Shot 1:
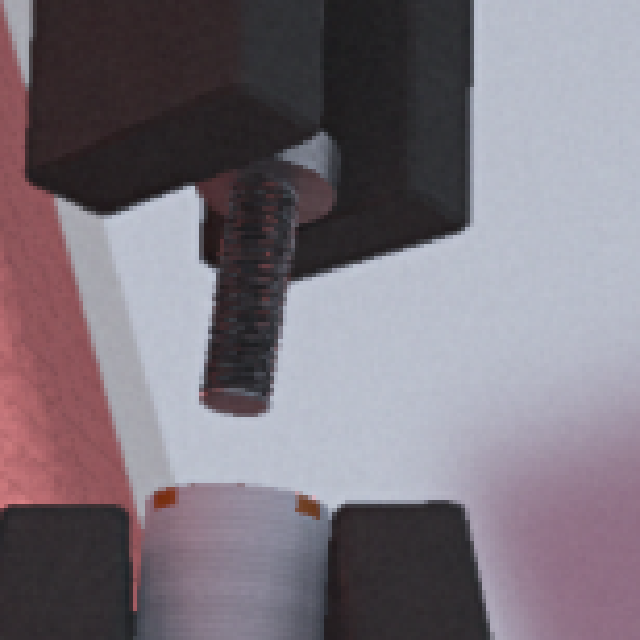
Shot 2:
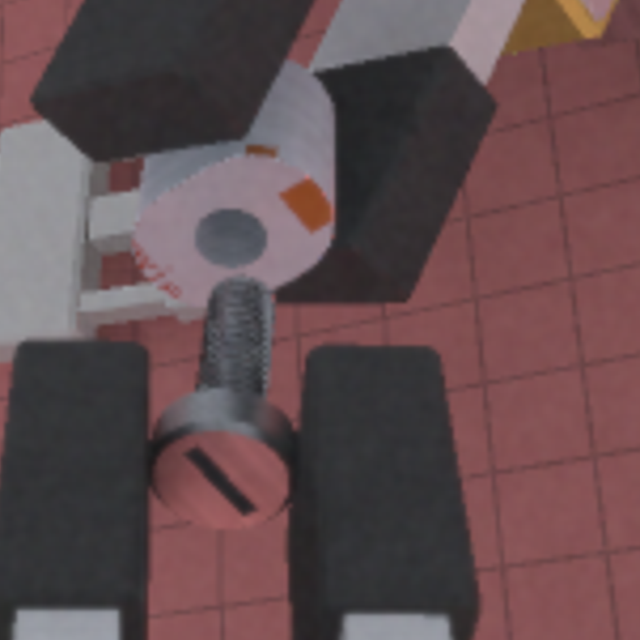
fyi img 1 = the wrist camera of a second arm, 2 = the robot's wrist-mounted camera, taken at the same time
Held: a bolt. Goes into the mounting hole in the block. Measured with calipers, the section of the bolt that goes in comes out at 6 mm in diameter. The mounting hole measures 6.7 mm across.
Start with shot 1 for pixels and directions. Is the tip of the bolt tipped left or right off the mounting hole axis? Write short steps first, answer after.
Tip at [234, 405]
20 mm back along its center line: [267, 170]
If it were straight, that would be at [252, 170]
The difference has a component of 14.9 px right
At about 12.38 px/mm, that's 14.9 / 12.38 = 1.2 mm
Its rear end leans asin(1.2 / 20) = 3° that way, so its tip points left
=> Left
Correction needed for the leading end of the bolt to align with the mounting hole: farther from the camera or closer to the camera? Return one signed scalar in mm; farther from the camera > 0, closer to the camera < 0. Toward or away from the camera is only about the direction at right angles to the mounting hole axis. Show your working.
Shot 1: tip at [234, 405], mounting hole at [236, 517]
Shot 2: tip at [242, 302], mounting hole at [230, 238]
Let g be the gap along the axis, d the offset away from shot 1's camera, and s the offset to the right in shot 1
s ≈ -0.8 mm
In shot 1 it looks 8.8 mm out along the axis: 0.97 g - 0.26 d = 8.8
In shot 2 it looks 1.5 mm across the axis (right is positive): -0.74 d - 0.67 s = 1.5
Solving: g = 8.7 mm, d = -1.3 mm
=> 1.3
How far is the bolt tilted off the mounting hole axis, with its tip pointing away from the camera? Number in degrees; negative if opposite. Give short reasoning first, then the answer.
Tip at [234, 405]
20 mm back along its center line: [267, 170]
If it were straight, that would be at [252, 170]
The difference has a component of 2.1 px closer to the camera
At about 6.26 px/mm, that's 2.1 / 6.26 = 0.3 mm
Its rear end leans asin(0.3 / 20) = 1° that way, so its tip points farther from the camera
=> 1
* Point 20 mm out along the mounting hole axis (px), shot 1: [254, 280]
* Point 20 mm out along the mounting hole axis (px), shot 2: [217, 393]
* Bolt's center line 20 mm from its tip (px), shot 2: [223, 463]
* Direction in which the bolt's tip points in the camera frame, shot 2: [0.10, -0.71, 0.70]
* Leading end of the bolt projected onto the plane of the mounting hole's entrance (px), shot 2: [247, 237]
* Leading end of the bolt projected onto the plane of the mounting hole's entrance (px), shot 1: [226, 513]
